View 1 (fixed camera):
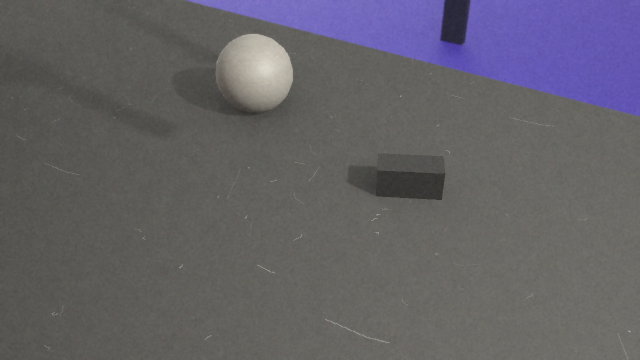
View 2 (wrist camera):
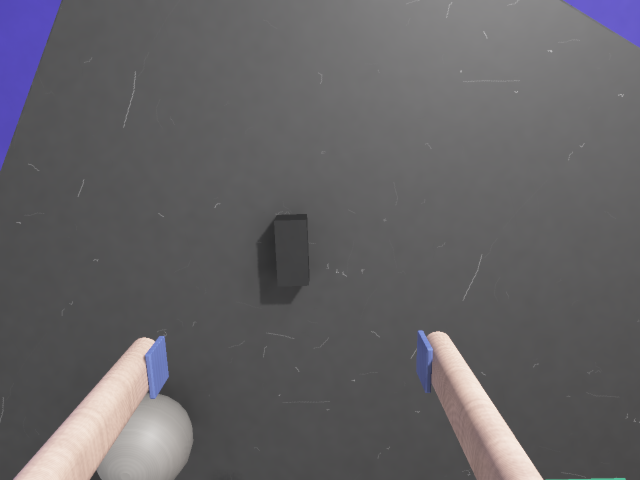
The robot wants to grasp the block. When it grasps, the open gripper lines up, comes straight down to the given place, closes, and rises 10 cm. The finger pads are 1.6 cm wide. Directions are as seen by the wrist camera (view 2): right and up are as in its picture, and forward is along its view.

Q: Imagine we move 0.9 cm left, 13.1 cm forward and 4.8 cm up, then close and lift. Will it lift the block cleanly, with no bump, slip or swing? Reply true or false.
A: true

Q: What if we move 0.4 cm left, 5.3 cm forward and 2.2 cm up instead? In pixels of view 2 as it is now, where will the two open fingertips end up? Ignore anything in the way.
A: (198, 279) and (384, 275)

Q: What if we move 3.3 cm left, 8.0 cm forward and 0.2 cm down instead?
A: (156, 320) and (322, 317)

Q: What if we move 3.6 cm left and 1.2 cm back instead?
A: (44, 365) and (314, 359)

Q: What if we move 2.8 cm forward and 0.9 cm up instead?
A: (190, 316) and (402, 312)
